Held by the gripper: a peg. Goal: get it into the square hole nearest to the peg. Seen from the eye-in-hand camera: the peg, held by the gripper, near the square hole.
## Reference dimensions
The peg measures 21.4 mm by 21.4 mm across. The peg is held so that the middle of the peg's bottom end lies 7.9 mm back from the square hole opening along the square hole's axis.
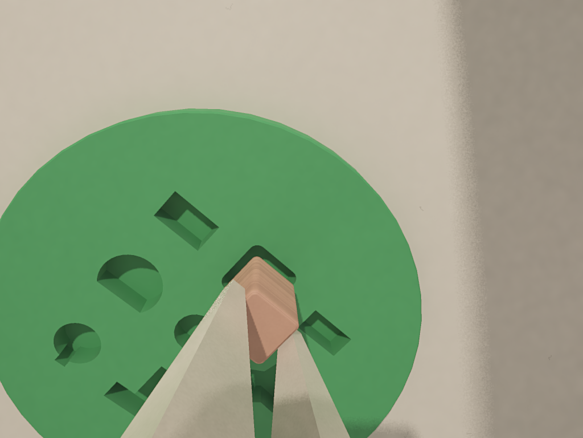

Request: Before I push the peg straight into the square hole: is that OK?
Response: Yes. It's lined up and straight, so slide it straight in.

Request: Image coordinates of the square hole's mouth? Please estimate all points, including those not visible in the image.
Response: (259, 280)

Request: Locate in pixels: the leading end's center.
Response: (258, 288)

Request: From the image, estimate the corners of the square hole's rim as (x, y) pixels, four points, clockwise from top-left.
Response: (256, 241), (300, 277), (261, 316), (217, 282)

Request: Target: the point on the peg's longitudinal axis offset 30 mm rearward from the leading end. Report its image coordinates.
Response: (257, 328)

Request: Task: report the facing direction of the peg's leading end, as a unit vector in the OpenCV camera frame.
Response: [-0.05, -0.30, 0.95]

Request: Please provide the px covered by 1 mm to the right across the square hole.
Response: 2.4

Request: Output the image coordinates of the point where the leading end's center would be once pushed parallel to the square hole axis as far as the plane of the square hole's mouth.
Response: (258, 280)
